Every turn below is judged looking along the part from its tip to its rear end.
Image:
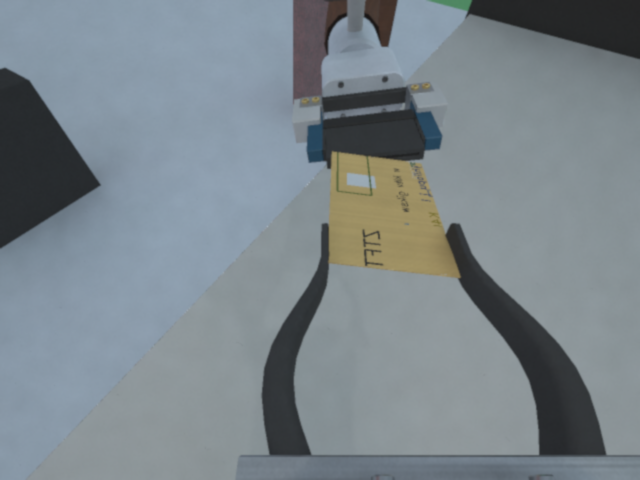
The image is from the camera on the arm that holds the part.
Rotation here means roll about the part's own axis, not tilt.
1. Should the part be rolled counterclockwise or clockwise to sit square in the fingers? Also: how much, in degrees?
6.7° clockwise
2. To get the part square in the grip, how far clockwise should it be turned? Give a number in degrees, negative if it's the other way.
6.7
